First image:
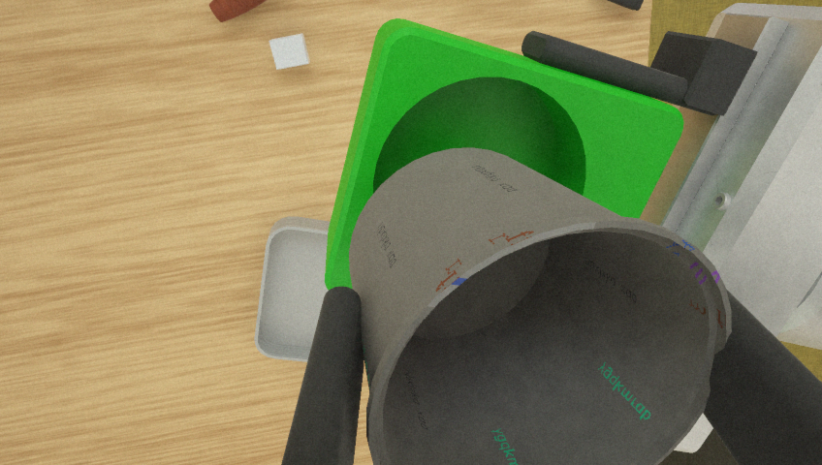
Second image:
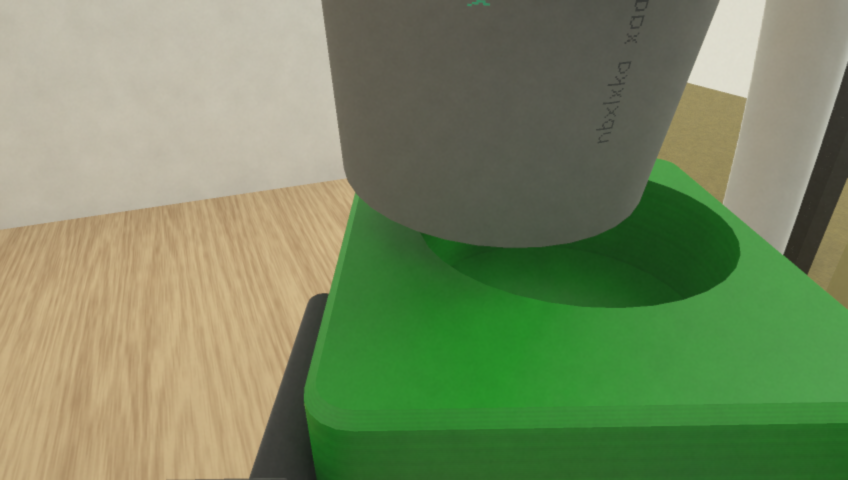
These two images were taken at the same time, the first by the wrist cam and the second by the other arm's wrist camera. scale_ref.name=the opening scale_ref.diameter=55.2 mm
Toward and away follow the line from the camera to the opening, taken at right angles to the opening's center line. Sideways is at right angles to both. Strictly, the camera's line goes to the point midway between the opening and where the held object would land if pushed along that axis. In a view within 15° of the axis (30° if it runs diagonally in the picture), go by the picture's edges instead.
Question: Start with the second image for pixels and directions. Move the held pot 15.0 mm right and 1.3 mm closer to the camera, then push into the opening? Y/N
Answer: No. Swing the held pot's back end 4 deg left and 7 deg farther from the camera, pivoting on its leading end. Then make that move, and slide it straight in.
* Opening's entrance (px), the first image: (481, 187)
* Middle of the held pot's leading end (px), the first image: (454, 251)
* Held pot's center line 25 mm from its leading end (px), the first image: (493, 305)
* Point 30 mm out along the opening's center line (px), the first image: (515, 240)
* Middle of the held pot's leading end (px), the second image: (490, 160)
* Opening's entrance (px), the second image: (569, 219)
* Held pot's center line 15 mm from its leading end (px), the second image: (500, 78)
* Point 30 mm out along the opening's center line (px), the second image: (591, 46)
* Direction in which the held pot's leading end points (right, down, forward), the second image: [-0.03, 0.81, 0.59]
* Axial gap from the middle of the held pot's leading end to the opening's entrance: 9.8 mm
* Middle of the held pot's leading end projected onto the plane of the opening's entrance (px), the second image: (488, 209)
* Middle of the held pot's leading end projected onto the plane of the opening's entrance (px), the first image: (447, 233)
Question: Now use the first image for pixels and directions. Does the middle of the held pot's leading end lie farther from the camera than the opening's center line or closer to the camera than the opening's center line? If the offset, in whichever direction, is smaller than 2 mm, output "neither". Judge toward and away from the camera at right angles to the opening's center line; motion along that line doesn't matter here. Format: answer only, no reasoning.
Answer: Farther
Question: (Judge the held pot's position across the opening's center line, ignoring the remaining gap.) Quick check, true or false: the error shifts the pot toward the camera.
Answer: False
